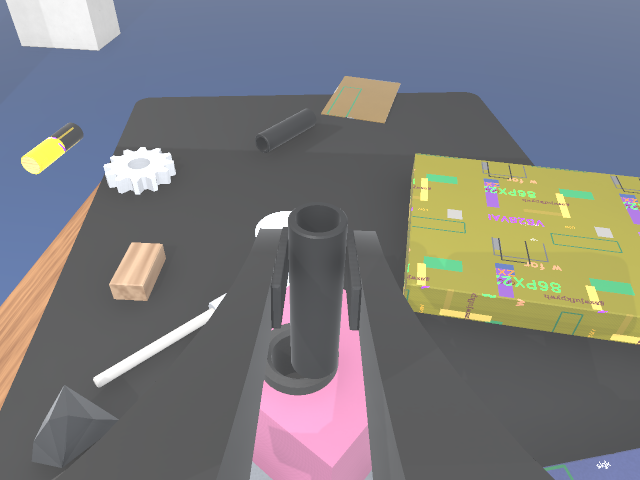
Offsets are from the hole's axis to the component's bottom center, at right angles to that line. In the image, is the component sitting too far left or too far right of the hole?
Right
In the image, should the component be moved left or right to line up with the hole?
Left
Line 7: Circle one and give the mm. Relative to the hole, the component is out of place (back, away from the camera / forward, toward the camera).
Forward, toward the camera, 4.7 mm
